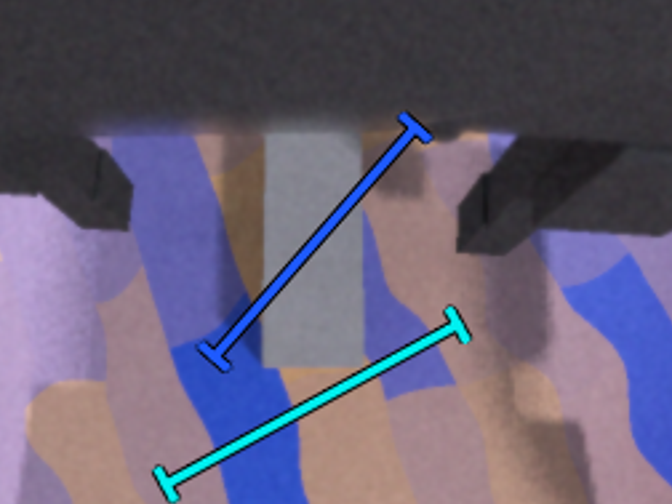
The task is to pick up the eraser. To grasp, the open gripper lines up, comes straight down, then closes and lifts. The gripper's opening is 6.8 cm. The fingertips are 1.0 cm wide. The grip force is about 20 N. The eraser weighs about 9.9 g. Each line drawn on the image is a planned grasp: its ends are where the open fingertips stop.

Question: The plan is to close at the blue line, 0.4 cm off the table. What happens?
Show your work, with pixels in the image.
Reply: Open fingertips: (214, 356) and (415, 127)
Way in: clear.
The fingers overlap it by 0.7 cm from their tips.
Width at the pads: 4.1 cm
Once gripped, the pads press on it about 5° from head-on.
Weight: about 9.9 g
Center of mass: (313, 245), 0.1 cm horizontally from the middle of where it's gripped
The pads can hold that.
Answer: It's held firmly, and lifts cleanly.
